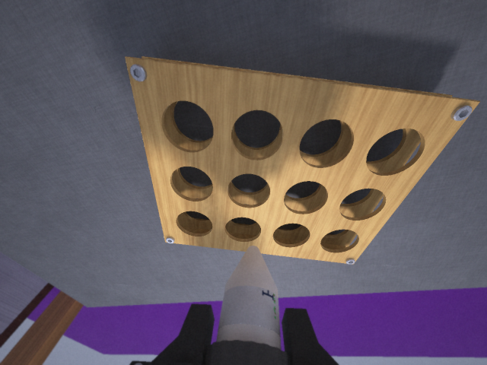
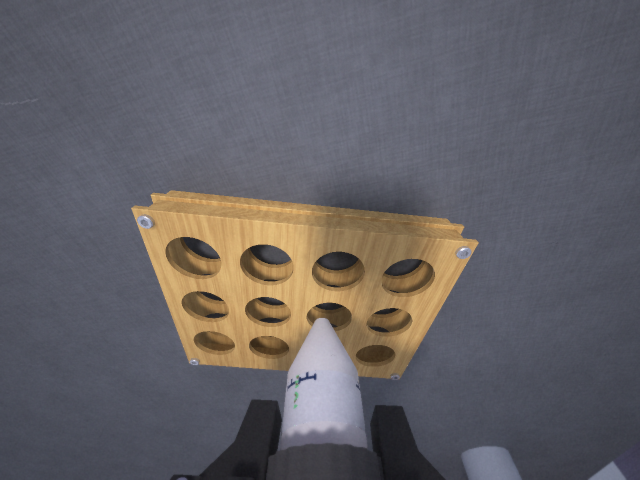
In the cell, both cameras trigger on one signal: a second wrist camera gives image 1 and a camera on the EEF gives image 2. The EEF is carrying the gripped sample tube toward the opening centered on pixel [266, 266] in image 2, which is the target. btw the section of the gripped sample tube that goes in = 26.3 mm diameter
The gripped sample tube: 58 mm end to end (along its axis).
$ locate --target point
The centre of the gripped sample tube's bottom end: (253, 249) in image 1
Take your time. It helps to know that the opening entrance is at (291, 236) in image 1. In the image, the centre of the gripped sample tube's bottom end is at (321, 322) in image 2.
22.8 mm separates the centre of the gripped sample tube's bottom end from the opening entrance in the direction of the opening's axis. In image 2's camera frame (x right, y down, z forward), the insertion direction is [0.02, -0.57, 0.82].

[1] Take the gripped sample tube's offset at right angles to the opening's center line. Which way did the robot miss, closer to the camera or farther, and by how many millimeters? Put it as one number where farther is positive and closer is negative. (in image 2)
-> +8.7 mm
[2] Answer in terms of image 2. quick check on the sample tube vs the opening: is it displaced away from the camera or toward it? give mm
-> away from the camera, 8.7 mm
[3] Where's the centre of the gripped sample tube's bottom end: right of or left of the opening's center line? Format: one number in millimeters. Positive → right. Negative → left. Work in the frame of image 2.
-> 30.1
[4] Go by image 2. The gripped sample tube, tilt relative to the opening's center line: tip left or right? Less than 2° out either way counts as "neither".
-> neither
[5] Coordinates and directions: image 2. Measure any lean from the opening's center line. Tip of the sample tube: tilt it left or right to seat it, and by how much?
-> Right by 2°
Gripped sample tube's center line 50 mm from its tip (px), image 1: (247, 359)
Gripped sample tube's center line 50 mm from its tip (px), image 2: (324, 469)
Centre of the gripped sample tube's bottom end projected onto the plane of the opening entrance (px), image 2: (322, 286)
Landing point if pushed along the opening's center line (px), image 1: (253, 221)
